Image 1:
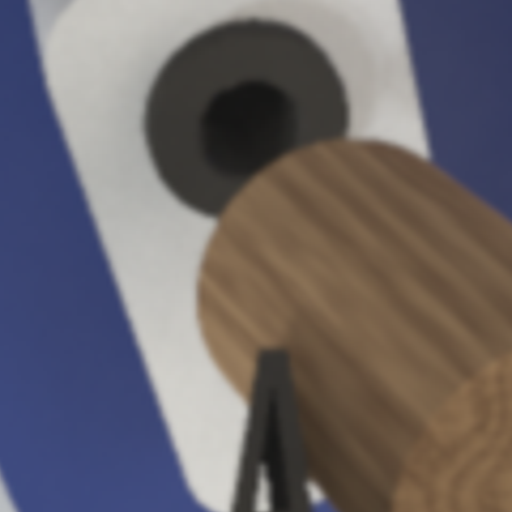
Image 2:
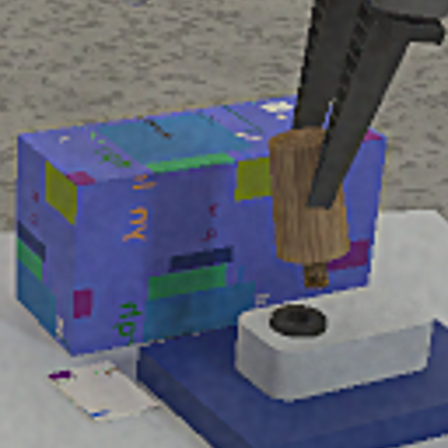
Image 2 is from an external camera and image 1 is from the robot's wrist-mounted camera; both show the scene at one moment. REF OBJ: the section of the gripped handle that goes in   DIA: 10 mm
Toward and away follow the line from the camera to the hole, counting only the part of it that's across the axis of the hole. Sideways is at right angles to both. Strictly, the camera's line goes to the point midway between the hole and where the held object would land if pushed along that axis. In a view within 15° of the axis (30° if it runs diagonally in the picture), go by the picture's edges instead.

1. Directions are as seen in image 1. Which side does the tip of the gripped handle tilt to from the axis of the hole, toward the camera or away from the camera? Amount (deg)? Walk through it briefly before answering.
Tip at (288, 236)
30 mm back along its center line: (399, 342)
If it were straight, that would be at (358, 393)
The difference has a component of 26.5 px toward the camera
At about 9.11 px/mm, that's 26.5 / 9.11 = 2.9 mm
Its rear end leans asin(2.9 / 30) = 6° that way, so its tip points away from the camera
=> 6 degrees away

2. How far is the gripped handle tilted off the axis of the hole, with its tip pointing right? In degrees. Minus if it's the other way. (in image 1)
-10

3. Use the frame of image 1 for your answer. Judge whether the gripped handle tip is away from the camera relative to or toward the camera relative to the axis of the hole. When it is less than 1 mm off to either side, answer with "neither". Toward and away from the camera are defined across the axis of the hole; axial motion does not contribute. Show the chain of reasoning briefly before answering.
Image 1: tip at (288, 236), hole at (250, 131)
Image 2: tip at (316, 285), hole at (299, 316)
Let g be the gap along the axis, d the offset away from image 1's camera, and s the offset to the right in image 1
s ≈ -0.9 mm
In image 1 it looks 11.5 mm out along the axis: 0.45 g + 0.89 d + 0.01 s = 11.5
In image 2 it looks 12.9 mm out along the axis: 0.9 g + 0.31 d + 0.32 s = 12.9
Solving: g = 12.4 mm, d = 6.7 mm
=> Away
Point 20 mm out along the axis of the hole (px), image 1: (288, 215)
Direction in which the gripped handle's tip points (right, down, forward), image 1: [-0.21, -0.44, 0.87]
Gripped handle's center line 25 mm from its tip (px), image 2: (310, 225)
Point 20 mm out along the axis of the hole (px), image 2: (304, 270)
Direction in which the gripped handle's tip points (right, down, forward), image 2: [0.16, 0.90, 0.41]
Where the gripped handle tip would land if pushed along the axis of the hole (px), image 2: (313, 313)
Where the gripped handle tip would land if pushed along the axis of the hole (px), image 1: (264, 183)
